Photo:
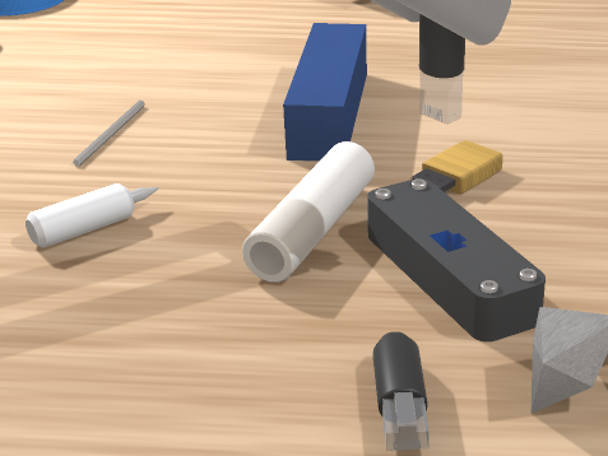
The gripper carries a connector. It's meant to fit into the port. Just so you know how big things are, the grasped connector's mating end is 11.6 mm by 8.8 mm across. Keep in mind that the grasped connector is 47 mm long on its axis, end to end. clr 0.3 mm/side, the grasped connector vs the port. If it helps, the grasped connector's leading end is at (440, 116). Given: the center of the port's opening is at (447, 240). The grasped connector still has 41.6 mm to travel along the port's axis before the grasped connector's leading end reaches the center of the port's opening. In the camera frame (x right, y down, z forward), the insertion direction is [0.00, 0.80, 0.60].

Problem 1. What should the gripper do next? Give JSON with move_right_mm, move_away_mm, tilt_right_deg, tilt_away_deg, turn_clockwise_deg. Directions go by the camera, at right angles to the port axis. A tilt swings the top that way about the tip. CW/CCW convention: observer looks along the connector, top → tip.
{"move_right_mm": 3.5, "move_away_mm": -4.8, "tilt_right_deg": 0, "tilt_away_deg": 0, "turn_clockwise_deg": 17}
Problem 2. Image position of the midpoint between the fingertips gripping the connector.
(456, 4)
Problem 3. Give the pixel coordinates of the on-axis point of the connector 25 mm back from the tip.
(442, 37)
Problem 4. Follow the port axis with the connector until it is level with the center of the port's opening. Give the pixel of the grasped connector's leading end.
(437, 233)
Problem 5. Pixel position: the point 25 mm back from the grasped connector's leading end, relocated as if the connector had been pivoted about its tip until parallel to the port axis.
(442, 37)
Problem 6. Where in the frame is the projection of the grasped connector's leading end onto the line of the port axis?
(451, 123)
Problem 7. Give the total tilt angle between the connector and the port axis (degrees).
0°
